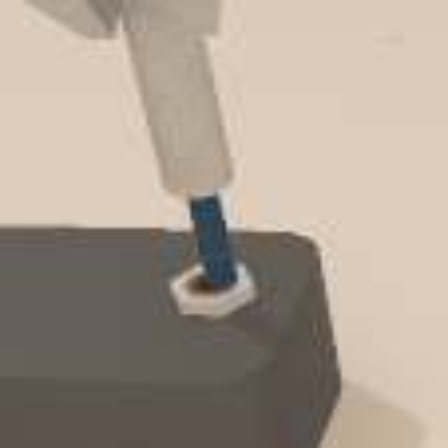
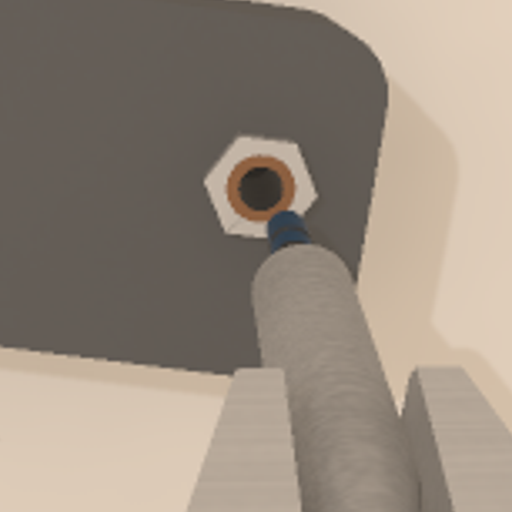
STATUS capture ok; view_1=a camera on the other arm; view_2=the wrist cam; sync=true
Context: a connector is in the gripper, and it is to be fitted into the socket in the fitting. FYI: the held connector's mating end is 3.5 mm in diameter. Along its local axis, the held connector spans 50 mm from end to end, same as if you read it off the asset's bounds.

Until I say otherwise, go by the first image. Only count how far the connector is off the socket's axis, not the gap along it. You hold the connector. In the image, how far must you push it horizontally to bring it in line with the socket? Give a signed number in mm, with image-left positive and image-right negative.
+1.3 mm
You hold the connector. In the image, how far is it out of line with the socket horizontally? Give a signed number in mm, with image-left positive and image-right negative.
-1.3 mm
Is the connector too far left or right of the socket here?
right
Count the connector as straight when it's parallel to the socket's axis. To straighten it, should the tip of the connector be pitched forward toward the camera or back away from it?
The tip should be pitched forward toward the camera.
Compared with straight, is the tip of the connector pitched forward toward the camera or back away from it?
The tip is pitched back away from the camera.
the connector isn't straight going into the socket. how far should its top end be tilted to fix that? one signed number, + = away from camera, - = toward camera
+6°
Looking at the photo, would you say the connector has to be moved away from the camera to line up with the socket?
Yes
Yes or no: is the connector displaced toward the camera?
Yes
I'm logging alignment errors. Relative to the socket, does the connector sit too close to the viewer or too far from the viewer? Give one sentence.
It sits too close to the viewer.
